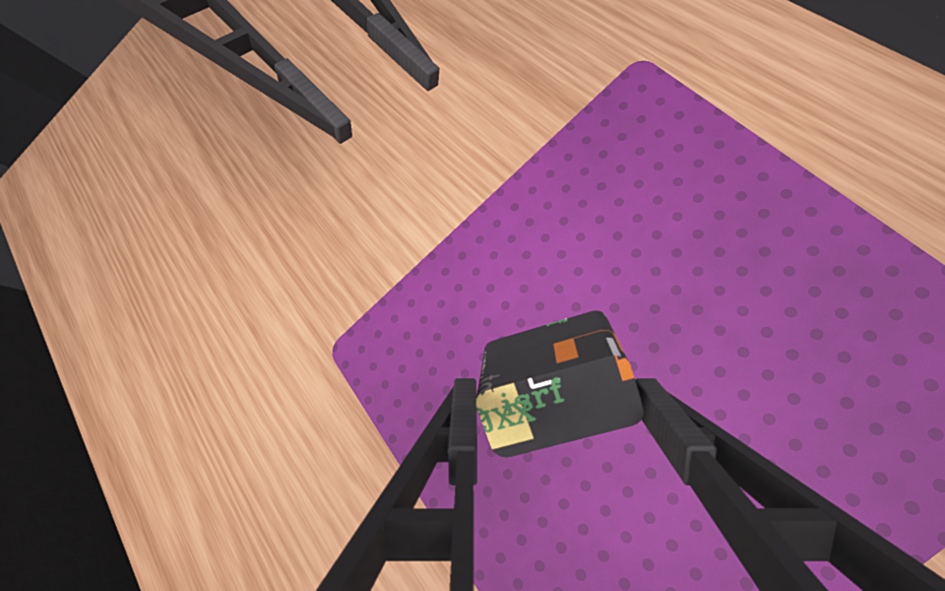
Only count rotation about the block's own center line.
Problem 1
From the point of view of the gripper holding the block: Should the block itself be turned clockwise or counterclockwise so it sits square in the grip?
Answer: Clockwise
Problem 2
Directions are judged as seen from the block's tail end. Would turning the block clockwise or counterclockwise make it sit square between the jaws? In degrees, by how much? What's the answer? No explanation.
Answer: 19° clockwise
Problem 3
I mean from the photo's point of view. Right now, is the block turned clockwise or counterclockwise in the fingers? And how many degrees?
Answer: 19° counterclockwise
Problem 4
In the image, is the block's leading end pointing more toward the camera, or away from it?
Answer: Away
